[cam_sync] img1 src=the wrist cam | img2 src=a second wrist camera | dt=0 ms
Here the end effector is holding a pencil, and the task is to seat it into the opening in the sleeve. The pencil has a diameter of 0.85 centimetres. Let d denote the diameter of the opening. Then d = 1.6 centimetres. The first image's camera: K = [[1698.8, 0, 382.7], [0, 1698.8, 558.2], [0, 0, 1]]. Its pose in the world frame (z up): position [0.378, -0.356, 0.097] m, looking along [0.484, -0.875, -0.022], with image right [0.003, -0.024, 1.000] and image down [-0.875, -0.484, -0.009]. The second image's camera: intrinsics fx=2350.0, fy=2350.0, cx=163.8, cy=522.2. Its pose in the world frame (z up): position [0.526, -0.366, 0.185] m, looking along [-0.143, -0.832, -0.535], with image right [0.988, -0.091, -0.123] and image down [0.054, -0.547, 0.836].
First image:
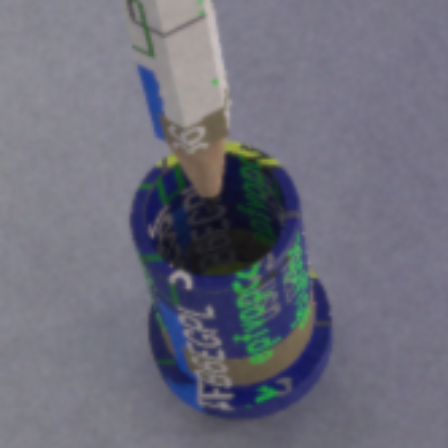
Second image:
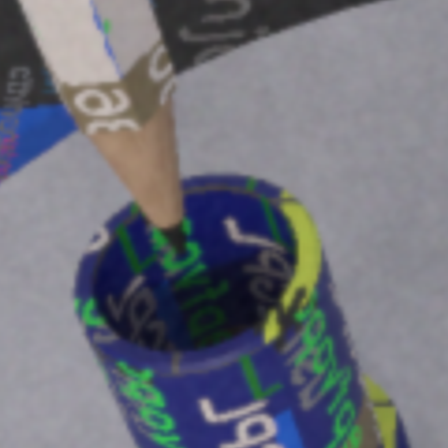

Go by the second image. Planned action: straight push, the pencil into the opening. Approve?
Yes. It's lined up and straight, so guide it straight in.
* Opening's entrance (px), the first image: (214, 213)
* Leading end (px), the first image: (213, 208)
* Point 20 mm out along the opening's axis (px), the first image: (191, 108)
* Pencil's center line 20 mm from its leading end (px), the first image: (189, 101)
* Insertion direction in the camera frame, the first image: [0.02, 0.33, 0.94]
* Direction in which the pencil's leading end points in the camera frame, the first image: [0.02, 0.33, 0.94]
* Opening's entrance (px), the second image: (194, 266)
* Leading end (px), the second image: (181, 251)
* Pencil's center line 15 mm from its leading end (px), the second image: (127, 112)
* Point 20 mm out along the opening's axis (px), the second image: (122, 79)
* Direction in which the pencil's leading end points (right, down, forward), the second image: [0.26, 0.55, 0.80]
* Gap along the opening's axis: 2 mm
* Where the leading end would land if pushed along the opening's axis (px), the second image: (187, 267)
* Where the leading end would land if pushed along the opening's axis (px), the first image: (215, 216)
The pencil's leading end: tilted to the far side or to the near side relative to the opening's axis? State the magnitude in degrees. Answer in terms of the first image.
0 degrees
